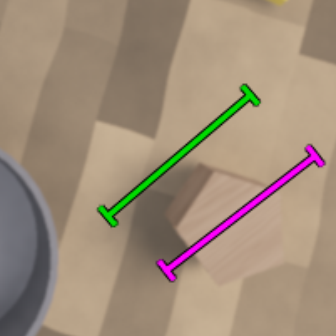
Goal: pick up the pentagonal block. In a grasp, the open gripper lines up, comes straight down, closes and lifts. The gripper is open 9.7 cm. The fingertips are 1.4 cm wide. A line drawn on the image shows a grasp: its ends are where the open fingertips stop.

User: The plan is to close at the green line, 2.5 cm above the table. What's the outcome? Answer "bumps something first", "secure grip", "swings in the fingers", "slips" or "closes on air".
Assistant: closes on air
